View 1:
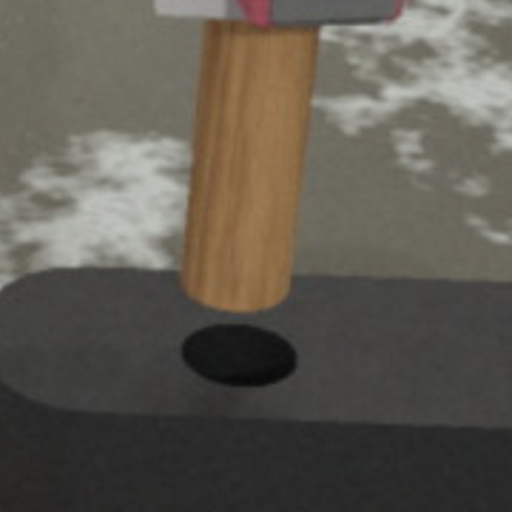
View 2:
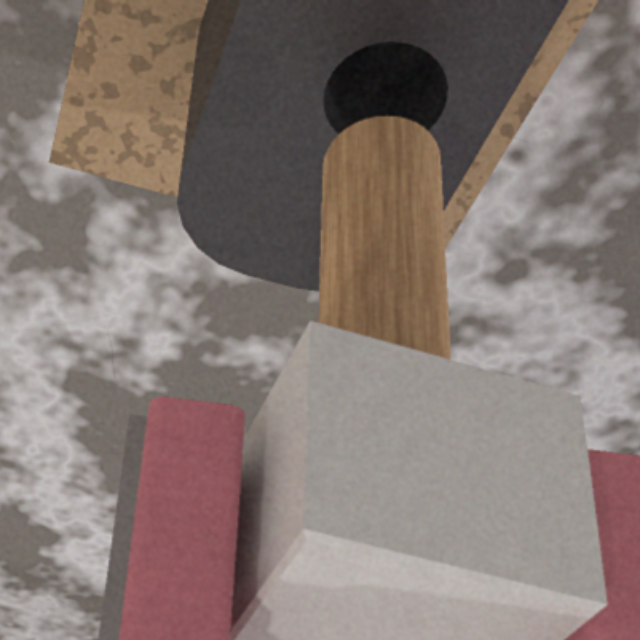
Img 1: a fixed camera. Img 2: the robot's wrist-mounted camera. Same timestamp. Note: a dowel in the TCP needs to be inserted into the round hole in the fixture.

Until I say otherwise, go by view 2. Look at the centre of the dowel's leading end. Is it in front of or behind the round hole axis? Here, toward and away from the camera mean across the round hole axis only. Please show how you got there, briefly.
View 2: leading end at (381,165), round hole at (385,97)
View 1: leading end at (234,282), round hole at (239,354)
Let g be the gap along the axis, d the offset away from view 2's camera, and s the offset to the right in view 2
s ≈ -0.5 mm
In view 2 it looks 6.6 mm out along the axis: 0.58 g + 0.82 d = 6.6
In view 1 it looks 7.9 mm out along the axis: 0.84 g - 0.28 d - 0.46 s = 7.9
Solving: g = 9.6 mm, d = 1.3 mm
Final answer: Behind

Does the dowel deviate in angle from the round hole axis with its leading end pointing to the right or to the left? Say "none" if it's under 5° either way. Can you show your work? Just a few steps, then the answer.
Leading end at (381,165)
50 mm back along its center line: (385,561)
If it were straight, that would be at (385,561)
The difference has a component of 0.0 px to the left
At about 12.45 px/mm, that's 0.0 / 12.45 = 0.0 mm
Its tail end leans asin(0.0 / 50) = 0° that way
Final answer: none
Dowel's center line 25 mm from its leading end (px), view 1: (256,81)
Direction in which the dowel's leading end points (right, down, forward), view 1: [-0.01, 0.84, 0.54]
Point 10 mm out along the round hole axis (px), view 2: (385,157)
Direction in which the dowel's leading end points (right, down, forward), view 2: [0.11, -0.83, 0.54]
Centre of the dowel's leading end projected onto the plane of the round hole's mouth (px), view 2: (380,108)
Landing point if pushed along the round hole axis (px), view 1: (227,354)
